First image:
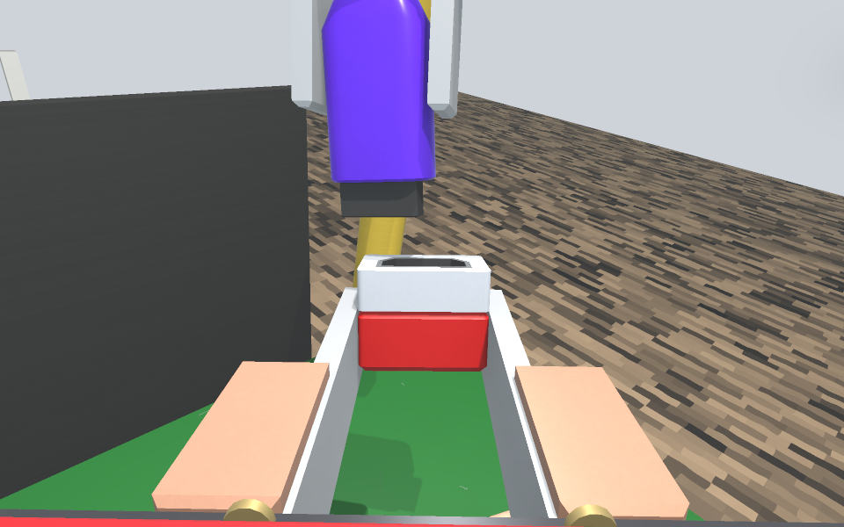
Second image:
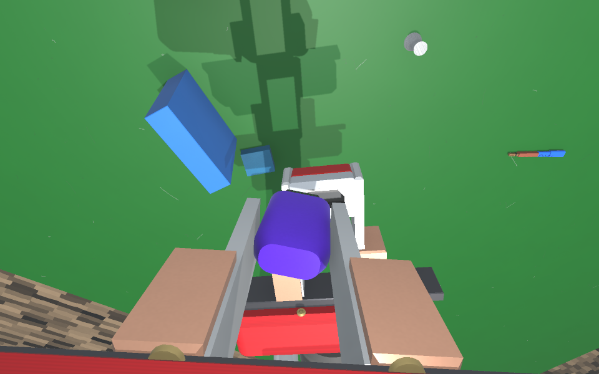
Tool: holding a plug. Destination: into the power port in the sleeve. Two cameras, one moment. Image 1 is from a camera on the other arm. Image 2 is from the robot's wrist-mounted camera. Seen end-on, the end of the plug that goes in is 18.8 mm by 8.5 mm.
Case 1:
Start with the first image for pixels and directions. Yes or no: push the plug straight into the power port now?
No. Tilt the plug's tail end 3° right, pivoting on its leading end. Turn it 16° counterclockwise, as seen from its tail end. Shift the plug 0.0092 m right and 0.0050 m toward the camera. Then guide it straight in.
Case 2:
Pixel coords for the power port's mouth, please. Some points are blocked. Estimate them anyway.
(423, 262)
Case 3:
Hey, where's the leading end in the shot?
(385, 215)
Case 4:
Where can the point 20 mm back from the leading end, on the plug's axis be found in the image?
(381, 129)
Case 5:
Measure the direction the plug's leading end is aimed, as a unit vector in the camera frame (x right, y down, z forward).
[0.03, 0.98, 0.20]
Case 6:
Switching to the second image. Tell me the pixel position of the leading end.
(301, 200)
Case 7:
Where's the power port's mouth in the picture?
(323, 200)
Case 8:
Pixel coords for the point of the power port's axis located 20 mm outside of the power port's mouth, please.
(324, 218)
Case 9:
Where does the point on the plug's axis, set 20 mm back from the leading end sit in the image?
(297, 221)
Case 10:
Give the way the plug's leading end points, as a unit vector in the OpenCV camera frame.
[0.08, -0.35, 0.93]
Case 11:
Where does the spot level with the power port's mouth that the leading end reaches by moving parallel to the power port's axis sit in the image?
(301, 192)
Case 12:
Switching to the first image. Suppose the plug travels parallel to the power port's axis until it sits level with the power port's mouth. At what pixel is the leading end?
(385, 258)
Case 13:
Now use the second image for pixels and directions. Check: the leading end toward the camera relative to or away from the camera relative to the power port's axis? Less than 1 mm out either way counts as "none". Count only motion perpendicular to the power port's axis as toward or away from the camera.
toward
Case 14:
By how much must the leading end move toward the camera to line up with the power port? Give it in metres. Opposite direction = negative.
-0.0038
